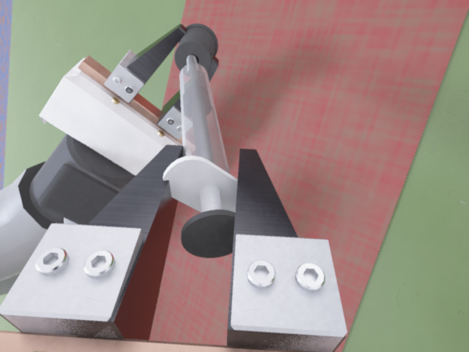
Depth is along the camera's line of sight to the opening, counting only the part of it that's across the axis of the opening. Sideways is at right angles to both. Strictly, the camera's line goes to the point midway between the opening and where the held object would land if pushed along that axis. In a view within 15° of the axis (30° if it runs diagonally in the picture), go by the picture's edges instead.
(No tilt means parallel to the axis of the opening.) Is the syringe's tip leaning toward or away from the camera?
It's leaning away from the camera.
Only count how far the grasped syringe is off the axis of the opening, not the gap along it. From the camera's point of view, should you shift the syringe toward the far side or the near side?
The far side
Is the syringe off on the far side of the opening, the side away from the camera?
No
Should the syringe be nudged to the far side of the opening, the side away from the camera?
Yes
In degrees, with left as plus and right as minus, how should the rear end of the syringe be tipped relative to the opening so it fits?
+9°
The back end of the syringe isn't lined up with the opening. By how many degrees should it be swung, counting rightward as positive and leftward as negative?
-9°
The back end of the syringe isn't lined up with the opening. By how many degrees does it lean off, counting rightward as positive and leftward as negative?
+9°
